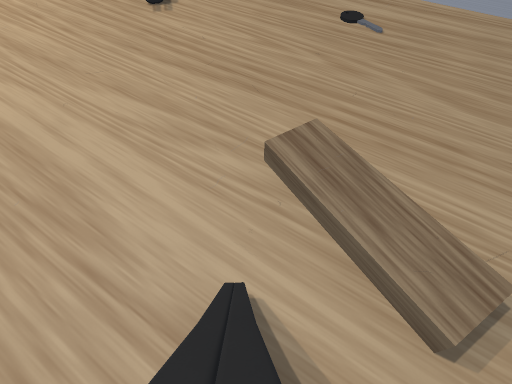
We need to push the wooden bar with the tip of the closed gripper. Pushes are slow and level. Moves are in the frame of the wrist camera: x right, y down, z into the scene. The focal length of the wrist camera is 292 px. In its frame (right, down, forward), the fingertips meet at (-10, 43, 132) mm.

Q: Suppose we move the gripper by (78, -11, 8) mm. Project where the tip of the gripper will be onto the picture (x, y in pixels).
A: (399, 257)

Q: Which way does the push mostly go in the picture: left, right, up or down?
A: right

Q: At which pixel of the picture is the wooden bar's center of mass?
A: (362, 210)

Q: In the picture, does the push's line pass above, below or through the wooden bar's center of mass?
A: Below it

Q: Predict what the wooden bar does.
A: It slides, and turns counterclockwise by about 15° (seen from above).

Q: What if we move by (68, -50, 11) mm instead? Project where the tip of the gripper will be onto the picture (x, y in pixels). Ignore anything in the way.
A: (375, 176)

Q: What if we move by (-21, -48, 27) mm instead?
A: (200, 181)

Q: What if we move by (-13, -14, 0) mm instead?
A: (205, 255)

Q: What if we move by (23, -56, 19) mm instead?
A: (282, 166)
